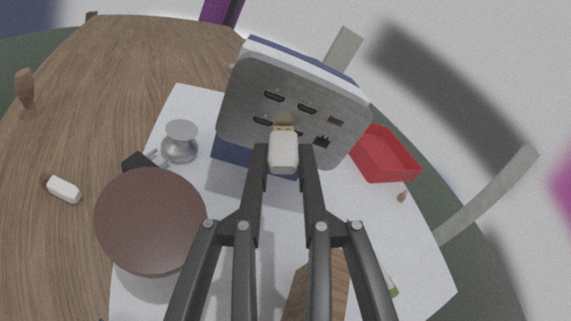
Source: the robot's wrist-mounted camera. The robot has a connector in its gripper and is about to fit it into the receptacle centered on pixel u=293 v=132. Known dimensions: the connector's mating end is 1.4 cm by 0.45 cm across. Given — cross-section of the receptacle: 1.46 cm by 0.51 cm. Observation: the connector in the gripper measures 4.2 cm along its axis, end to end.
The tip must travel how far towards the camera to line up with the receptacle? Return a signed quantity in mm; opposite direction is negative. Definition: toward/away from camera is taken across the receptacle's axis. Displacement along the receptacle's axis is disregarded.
-5.7
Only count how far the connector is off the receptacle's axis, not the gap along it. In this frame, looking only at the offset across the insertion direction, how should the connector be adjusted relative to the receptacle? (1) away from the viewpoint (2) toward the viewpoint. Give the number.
1
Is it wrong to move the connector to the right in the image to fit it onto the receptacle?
No
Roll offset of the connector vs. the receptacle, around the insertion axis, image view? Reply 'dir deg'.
ccw 23
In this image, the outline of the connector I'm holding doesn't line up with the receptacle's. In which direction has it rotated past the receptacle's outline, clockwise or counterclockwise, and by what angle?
Counterclockwise, 23°.
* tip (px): (283, 128)
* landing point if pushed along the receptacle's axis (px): (283, 126)
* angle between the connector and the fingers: 0°
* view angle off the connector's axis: 33°
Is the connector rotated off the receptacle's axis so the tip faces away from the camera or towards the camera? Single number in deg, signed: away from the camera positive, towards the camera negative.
1
